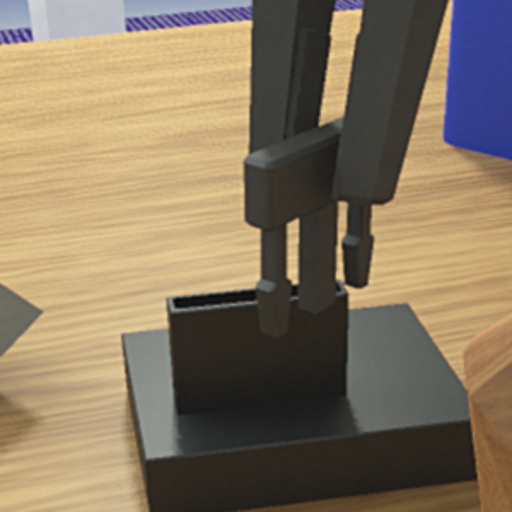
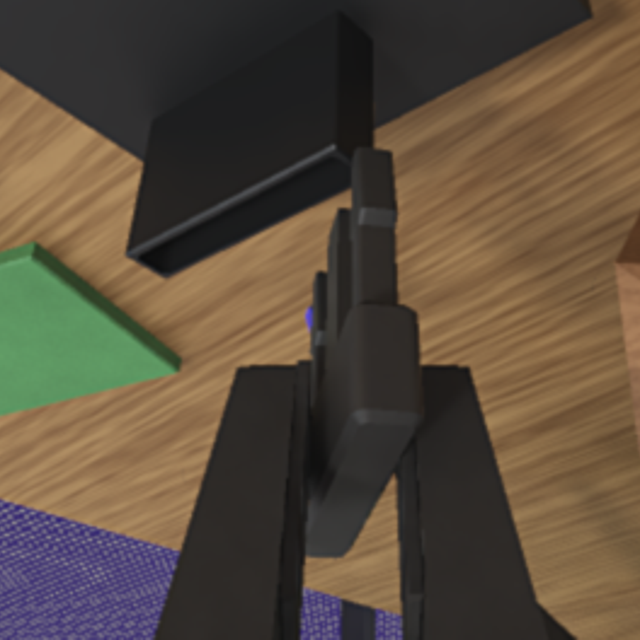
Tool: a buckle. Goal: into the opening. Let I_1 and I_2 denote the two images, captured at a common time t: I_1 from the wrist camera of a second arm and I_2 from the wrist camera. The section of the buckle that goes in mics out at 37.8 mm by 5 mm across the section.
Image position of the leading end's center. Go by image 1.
(316, 307)
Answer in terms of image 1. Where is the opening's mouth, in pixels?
(257, 294)
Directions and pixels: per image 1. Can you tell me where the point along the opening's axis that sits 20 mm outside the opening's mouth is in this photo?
(255, 212)
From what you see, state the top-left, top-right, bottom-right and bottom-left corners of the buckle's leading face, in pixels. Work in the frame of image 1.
(259, 331), (352, 278), (369, 284), (277, 338)
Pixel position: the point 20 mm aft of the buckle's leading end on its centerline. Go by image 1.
(318, 222)
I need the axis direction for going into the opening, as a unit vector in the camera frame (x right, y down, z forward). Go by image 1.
[0.02, 0.82, 0.57]
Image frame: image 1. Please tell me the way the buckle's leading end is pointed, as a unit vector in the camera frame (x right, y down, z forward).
[0.01, 0.82, 0.57]
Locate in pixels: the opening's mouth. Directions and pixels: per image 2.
(243, 219)
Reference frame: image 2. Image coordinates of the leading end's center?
(349, 222)
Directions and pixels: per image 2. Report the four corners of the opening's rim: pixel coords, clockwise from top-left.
(133, 257), (334, 154), (364, 177), (165, 275)
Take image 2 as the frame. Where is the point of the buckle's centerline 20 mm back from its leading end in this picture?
(350, 348)
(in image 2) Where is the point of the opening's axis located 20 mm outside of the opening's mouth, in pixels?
(230, 345)
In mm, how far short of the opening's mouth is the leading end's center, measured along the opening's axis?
0.3 mm
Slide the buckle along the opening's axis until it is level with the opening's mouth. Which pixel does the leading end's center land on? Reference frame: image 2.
(349, 220)
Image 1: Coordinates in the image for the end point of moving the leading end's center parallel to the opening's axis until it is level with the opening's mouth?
(316, 308)
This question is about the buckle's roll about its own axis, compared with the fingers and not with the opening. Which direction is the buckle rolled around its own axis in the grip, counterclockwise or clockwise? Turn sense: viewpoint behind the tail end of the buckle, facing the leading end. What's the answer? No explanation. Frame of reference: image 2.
Clockwise
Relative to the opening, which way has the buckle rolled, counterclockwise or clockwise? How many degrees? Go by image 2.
39 degrees counterclockwise
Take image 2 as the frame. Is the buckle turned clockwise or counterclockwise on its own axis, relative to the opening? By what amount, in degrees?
39 degrees counterclockwise
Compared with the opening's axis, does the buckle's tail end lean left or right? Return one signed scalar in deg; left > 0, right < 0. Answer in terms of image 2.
-1
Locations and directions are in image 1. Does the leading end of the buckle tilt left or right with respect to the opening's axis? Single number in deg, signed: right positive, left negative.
-1
